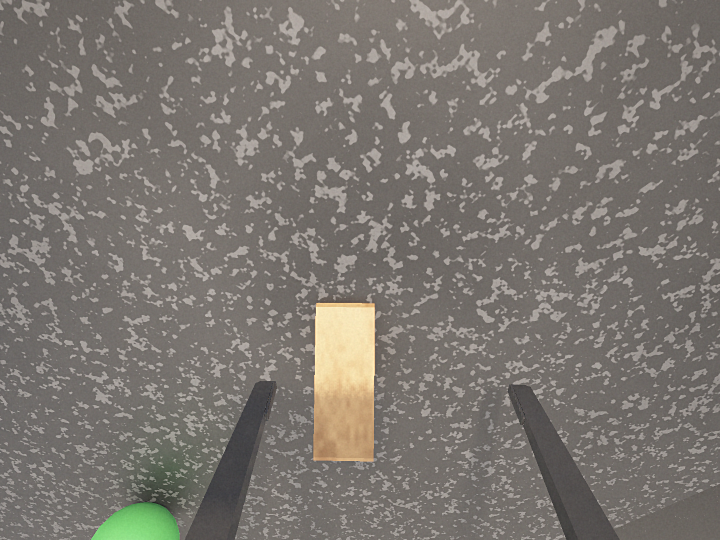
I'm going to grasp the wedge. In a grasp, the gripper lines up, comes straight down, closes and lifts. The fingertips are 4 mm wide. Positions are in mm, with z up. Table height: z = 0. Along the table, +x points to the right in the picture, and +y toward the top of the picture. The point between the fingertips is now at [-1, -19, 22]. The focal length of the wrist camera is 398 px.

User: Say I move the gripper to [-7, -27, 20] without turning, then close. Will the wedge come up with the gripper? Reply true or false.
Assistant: true

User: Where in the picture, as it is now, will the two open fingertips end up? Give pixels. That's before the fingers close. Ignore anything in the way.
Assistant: [265, 396] and [488, 399]

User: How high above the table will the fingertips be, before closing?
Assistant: 20 mm
